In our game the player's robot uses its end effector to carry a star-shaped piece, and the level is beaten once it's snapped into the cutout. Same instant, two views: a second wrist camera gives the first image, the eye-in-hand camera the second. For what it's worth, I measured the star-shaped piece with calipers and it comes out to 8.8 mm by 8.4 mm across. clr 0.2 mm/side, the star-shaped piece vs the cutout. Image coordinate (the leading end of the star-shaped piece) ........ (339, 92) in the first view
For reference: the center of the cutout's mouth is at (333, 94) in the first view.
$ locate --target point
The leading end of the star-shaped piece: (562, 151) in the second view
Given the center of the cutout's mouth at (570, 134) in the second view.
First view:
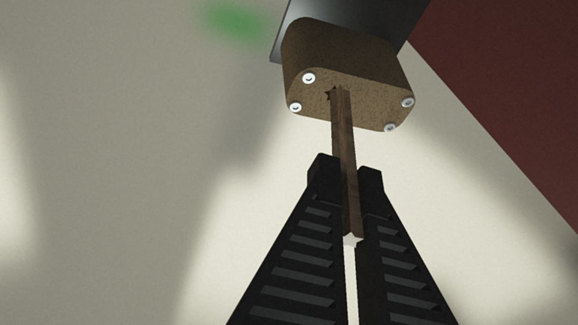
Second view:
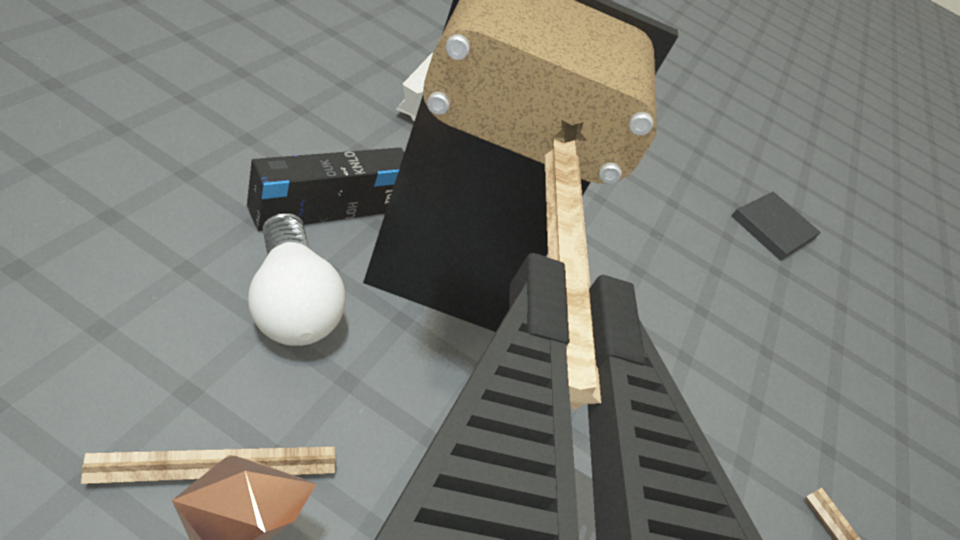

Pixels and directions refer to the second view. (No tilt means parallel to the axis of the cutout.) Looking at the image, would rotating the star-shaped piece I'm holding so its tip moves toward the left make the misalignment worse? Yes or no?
Yes
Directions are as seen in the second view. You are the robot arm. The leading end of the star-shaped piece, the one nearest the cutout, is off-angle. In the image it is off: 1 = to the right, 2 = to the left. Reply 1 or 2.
2
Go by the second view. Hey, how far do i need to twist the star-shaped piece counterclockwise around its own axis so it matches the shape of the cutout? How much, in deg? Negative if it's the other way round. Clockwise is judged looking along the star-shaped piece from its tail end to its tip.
+1
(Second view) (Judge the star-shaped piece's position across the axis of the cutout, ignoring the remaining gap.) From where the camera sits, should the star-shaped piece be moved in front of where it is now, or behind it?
in front
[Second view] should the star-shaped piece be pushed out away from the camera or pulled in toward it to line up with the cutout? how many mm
pulled in toward the camera, 3.4 mm
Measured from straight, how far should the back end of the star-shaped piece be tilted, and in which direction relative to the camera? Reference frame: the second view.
2°, toward the camera
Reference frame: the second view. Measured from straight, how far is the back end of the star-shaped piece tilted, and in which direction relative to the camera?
2°, away from the camera
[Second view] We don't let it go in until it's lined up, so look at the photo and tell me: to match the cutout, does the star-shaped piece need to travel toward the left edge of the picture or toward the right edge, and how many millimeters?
Toward the right edge, 1.5 mm
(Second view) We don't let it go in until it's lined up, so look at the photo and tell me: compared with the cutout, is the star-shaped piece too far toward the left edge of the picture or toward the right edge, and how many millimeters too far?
Toward the left edge, 1.5 mm
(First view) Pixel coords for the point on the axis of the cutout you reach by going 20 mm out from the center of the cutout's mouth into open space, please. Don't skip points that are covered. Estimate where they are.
(340, 124)
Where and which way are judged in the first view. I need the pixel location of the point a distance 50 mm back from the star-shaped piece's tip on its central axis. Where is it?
(344, 177)
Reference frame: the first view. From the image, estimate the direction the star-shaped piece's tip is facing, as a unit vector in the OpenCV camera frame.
[0.05, -0.72, 0.69]
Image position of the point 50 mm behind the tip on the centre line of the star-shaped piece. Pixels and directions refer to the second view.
(571, 291)
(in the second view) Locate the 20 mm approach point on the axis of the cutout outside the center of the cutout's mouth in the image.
(564, 177)
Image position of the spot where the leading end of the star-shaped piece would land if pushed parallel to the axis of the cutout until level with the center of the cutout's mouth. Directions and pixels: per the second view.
(563, 144)
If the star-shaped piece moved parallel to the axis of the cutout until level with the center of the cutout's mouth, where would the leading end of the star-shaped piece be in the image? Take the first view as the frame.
(337, 87)
